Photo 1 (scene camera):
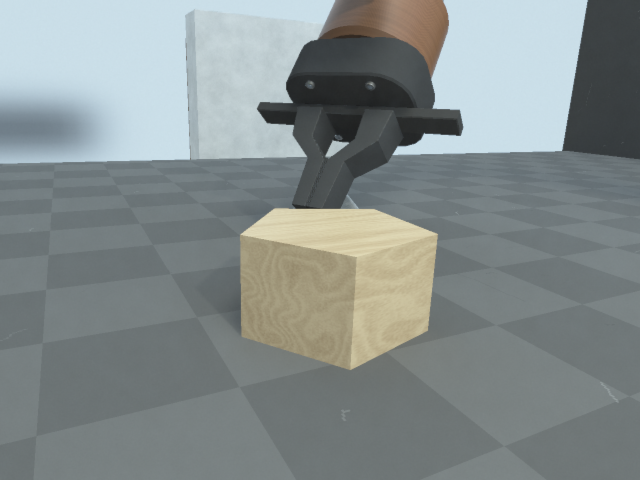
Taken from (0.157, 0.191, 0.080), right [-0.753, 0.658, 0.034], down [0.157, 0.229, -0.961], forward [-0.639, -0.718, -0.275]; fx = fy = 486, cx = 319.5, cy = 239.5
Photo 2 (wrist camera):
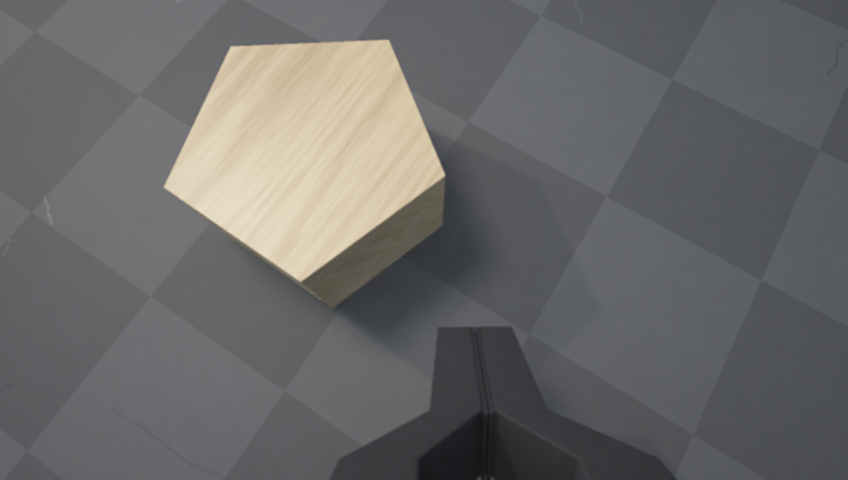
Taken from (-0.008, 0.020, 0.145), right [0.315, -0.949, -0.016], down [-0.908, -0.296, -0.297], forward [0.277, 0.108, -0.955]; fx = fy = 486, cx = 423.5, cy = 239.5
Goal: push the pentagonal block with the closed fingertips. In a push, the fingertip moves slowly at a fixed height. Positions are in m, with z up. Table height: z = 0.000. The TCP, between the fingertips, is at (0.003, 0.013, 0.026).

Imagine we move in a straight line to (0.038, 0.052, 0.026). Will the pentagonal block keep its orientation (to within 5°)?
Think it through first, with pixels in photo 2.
The push goes from (474, 356) to (370, 180).
In photo 2, it goes mostly up.
The center of mass is at (322, 172). Projected to the push's height, it's at (315, 160).
The push's line passes right of the center of mass.
Pushing up, right of the center of mass, turns it counterclockwise.
Answer: No

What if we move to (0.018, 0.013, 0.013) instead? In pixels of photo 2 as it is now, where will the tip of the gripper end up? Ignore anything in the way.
(485, 306)

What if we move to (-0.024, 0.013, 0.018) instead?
(439, 467)

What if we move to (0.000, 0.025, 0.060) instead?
(417, 337)

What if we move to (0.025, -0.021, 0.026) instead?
(632, 311)

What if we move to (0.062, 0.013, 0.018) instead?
(530, 156)
